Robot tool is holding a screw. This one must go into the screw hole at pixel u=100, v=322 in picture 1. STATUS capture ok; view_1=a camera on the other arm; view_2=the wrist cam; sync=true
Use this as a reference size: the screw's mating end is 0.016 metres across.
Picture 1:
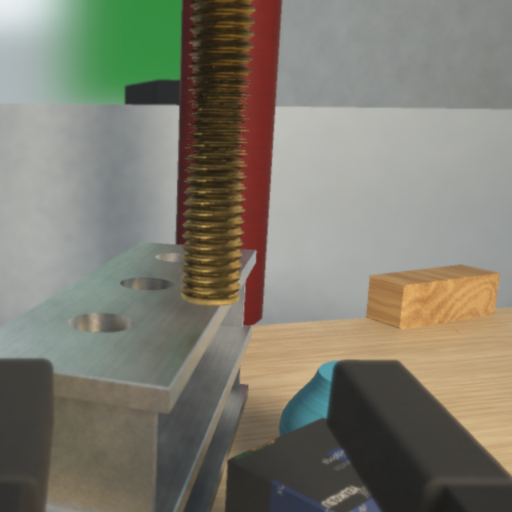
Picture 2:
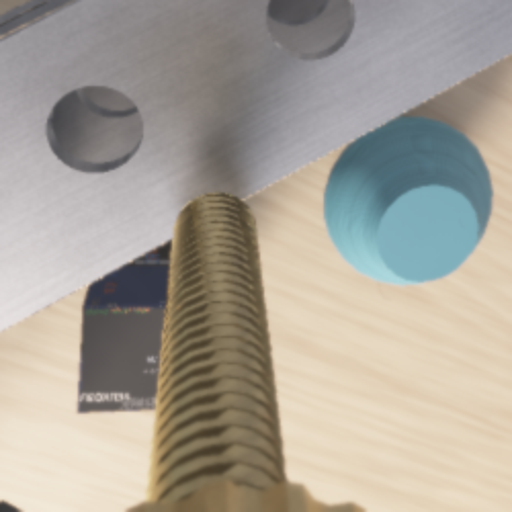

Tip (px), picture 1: (209, 298)
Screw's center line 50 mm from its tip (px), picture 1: (218, 105)
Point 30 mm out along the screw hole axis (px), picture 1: (102, 210)
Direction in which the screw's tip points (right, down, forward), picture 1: [-0.01, 0.98, 0.20]
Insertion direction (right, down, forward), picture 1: [-0.01, 0.98, 0.20]
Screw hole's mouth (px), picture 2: (95, 129)
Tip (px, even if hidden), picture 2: (215, 227)
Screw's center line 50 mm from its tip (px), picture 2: (217, 398)
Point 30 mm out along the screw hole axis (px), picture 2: (67, 195)
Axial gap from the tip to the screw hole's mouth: 6.5 mm
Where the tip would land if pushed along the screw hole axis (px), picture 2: (215, 213)
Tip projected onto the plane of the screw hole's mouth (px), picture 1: (208, 322)
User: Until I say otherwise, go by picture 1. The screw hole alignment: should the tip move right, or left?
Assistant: Left
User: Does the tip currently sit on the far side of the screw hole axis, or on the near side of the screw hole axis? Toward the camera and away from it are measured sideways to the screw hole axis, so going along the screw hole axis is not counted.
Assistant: Far side
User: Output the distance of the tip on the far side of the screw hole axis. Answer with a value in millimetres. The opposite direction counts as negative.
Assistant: 4.1
